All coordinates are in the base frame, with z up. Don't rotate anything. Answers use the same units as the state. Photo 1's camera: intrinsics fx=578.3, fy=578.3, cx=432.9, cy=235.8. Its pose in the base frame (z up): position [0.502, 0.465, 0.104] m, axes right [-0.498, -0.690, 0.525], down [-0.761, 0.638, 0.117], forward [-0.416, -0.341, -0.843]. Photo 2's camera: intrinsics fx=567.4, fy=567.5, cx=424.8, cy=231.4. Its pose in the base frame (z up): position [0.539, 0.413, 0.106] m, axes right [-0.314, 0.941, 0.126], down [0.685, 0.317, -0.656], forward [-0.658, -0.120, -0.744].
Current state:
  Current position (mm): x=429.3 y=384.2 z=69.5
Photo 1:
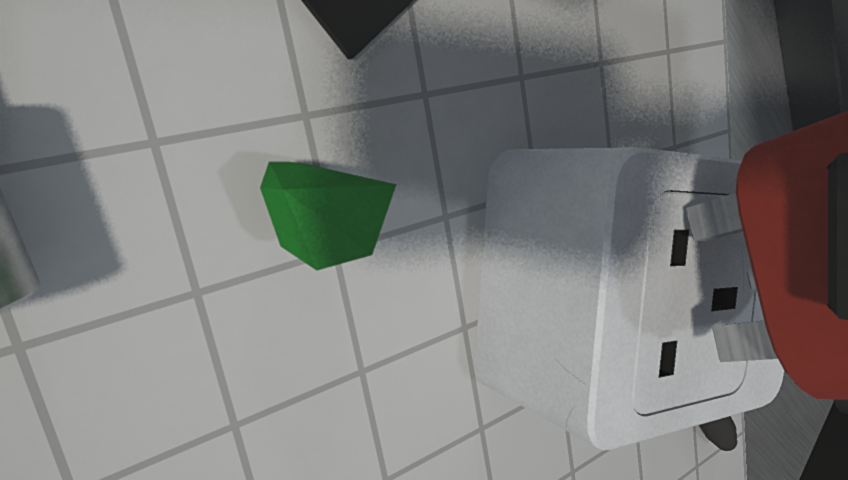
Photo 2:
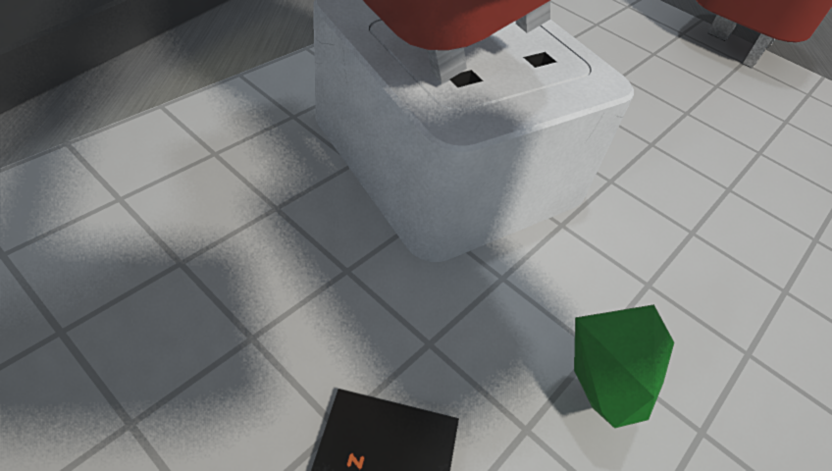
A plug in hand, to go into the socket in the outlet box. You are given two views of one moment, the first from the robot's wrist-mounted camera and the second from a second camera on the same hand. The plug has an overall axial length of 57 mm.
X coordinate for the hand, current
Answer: 429.3
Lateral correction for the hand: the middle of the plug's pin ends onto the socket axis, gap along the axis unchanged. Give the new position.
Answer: x=425.0 y=387.5 z=69.5
